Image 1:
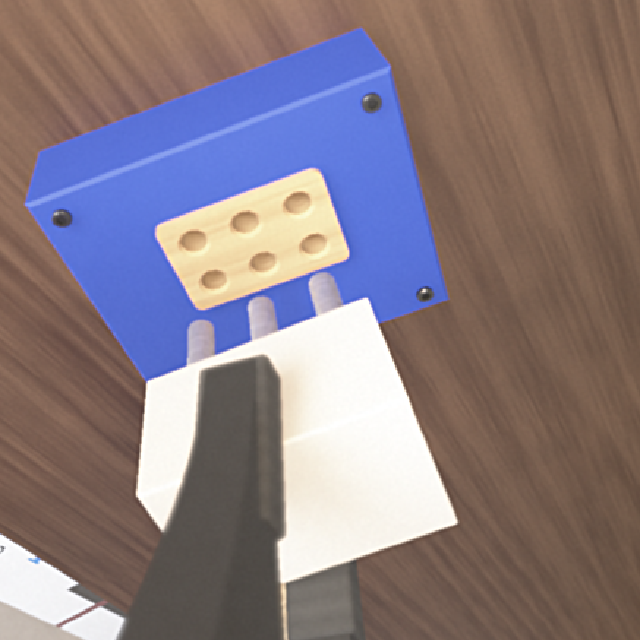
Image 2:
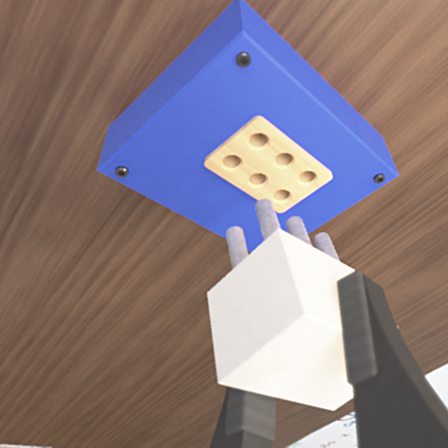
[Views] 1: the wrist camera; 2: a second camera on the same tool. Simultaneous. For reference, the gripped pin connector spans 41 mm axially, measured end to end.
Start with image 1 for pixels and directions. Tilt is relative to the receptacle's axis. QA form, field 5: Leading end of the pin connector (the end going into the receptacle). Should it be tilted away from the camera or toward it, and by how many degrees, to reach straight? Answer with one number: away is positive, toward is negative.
-9°

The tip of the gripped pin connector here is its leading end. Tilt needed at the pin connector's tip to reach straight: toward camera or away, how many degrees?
Toward, 9°

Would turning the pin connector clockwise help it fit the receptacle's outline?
Yes.

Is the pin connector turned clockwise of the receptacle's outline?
No.
